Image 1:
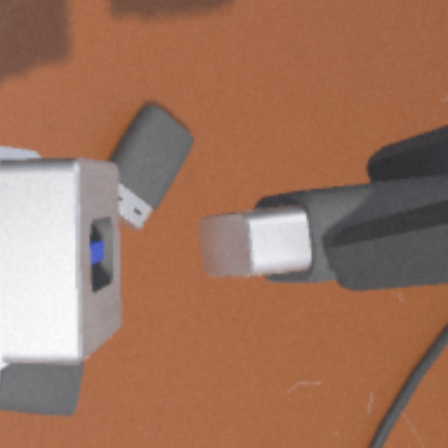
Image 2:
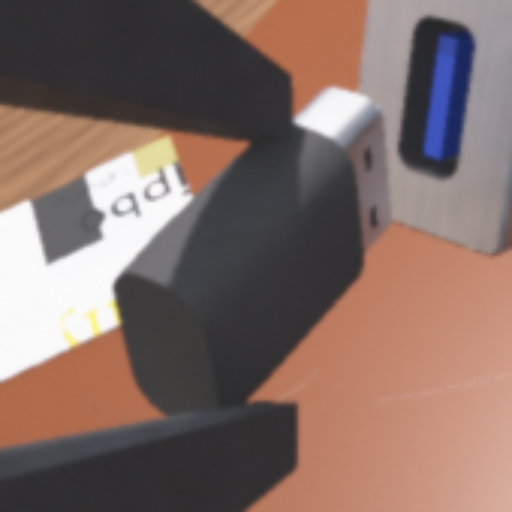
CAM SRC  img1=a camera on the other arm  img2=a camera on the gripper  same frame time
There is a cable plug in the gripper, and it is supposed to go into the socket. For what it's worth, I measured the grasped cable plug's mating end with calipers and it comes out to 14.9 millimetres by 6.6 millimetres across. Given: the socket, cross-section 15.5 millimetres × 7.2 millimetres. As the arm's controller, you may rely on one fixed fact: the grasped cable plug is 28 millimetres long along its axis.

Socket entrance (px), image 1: (102, 253)
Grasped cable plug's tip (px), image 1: (222, 245)
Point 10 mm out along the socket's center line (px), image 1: (200, 252)
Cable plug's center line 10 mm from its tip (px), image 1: (311, 235)
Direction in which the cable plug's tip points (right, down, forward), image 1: [-0.97, 0.10, -0.23]
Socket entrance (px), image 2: (435, 98)
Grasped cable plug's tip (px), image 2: (358, 159)
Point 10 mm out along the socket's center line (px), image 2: (373, 113)
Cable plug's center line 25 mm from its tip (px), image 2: (188, 332)
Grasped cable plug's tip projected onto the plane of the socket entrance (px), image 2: (434, 138)
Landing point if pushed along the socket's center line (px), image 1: (107, 246)
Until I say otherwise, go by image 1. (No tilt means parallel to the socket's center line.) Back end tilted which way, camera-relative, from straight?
Away from the camera.
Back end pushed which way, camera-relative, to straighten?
Toward the camera.
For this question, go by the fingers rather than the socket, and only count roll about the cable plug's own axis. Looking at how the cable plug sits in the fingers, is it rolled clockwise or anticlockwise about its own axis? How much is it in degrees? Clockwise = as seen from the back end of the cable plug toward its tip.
Clockwise, 23.6°
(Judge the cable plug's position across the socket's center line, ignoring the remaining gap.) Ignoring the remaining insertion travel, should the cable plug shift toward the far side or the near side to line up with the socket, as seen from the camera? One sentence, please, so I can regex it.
It should shift toward the near side.
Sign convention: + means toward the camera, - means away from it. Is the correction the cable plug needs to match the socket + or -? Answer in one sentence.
The correction is +.
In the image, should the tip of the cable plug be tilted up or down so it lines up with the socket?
up
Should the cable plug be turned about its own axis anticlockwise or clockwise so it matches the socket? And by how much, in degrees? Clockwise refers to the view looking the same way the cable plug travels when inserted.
Anticlockwise, 3.0°
